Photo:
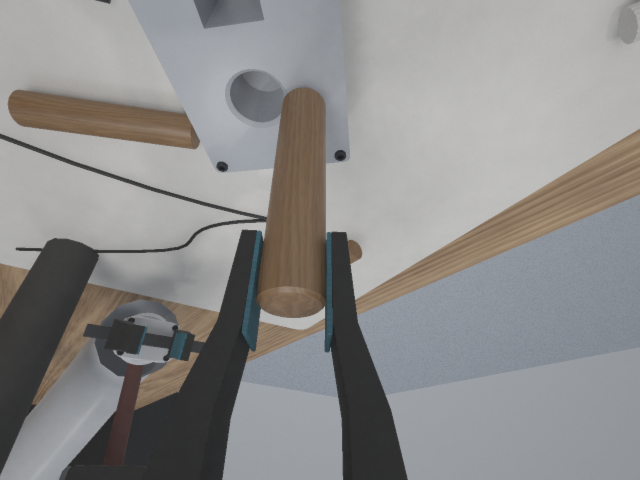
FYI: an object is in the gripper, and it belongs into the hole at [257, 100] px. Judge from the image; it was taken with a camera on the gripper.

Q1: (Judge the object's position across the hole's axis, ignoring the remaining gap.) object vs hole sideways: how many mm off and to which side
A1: 22.4 mm, right

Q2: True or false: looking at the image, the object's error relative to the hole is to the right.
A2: True
